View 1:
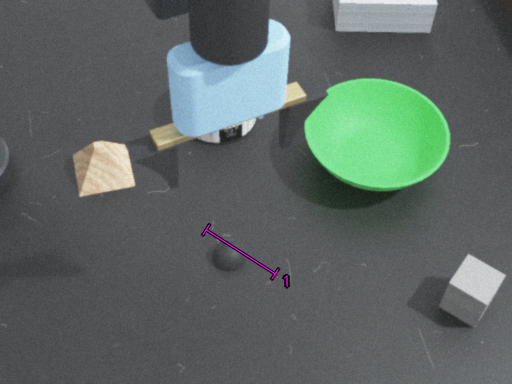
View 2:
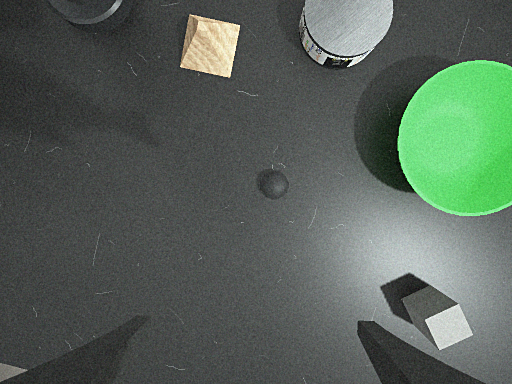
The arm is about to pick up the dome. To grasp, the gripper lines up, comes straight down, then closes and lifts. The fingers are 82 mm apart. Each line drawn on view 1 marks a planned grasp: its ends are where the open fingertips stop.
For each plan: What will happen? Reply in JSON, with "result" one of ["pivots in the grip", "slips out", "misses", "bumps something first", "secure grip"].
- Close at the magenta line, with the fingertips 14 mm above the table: {"result": "slips out"}
